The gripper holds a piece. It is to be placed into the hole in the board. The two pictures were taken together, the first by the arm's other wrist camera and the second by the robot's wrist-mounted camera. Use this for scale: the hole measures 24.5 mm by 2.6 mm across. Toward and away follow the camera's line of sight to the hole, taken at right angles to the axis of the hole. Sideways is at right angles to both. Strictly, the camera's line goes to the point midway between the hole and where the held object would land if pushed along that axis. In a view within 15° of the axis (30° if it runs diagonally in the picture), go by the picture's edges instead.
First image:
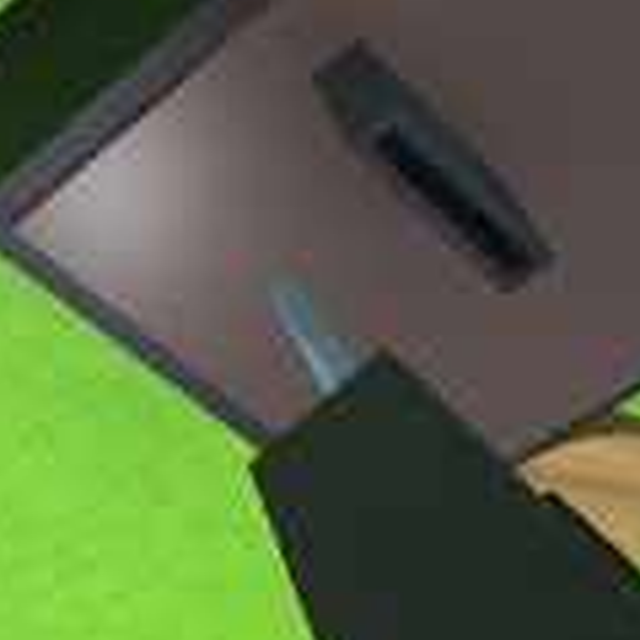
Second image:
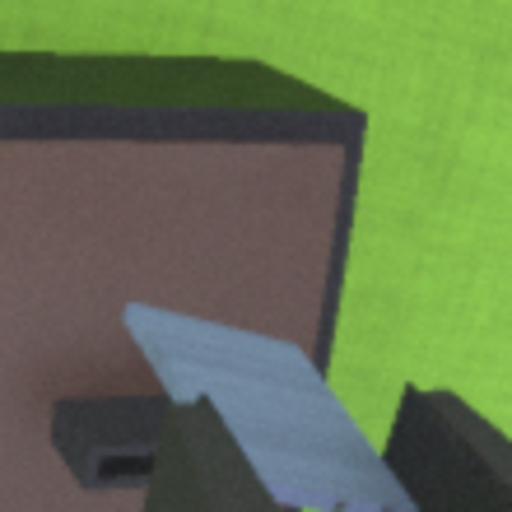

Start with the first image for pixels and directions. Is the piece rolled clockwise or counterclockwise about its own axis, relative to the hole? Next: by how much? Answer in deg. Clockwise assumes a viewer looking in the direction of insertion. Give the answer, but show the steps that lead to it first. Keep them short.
Across its leading end, its midline runs from (308,363) to (327,352)
Matched to the hole, that would run from (310,364) to (325,351)
So it's rolled about 16° clockwise
Final answer: 16 degrees clockwise
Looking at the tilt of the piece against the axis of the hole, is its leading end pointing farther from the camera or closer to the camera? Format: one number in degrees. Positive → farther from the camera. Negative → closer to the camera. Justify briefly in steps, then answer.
If it were straight, the piece would be seen about 44° from end-on
It's seen about 41° from end-on
Its back end leans 44 - 41 = 3° closer to the camera, so its leading end points farther from the camera
Final answer: 3
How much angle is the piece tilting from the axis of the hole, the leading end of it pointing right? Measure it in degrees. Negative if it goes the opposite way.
-10
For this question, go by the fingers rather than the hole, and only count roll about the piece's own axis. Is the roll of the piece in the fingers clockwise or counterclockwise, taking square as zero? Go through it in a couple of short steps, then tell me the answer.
Across its leading end, its midline runs from (308,363) to (327,352)
Square in the fingers, that would run from (310,364) to (325,351)
So it's rolled about 16° clockwise
Final answer: Clockwise
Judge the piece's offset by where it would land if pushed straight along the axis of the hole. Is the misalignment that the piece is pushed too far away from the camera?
Yes
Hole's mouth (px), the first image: (455,206)
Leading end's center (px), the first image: (317,357)
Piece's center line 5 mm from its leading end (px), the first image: (337,383)
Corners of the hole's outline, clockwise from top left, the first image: (372,146), (395,128), (534,263), (511,278)
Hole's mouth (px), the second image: (191,463)
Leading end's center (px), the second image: (211,330)
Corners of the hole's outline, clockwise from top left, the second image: (101,459), (279,448), (276,466), (98,478)
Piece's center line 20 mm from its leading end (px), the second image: (282,432)
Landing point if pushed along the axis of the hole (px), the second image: (197,316)
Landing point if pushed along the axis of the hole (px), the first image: (307,332)
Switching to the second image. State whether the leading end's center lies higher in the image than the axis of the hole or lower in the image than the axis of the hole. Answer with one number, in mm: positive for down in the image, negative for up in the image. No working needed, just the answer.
-12.7
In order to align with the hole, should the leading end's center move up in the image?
No
